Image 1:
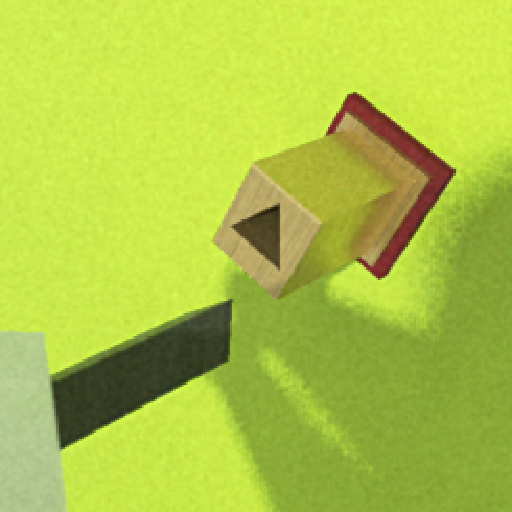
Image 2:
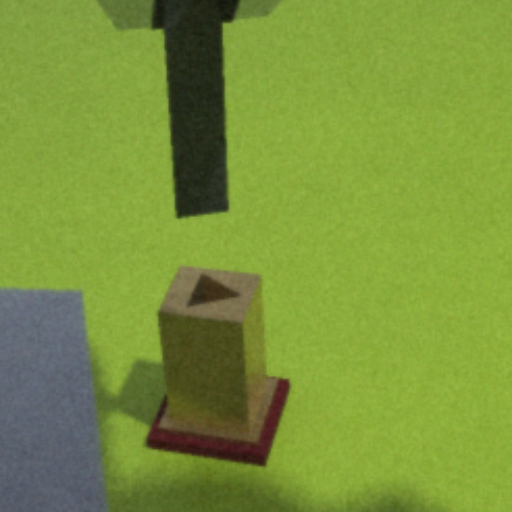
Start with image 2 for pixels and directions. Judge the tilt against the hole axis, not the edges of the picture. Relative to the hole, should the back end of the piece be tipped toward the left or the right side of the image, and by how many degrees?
Toward the left side, 2 degrees
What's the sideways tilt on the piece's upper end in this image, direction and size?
Right, 2°
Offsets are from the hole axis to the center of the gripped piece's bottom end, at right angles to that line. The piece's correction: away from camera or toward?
Away from the camera.
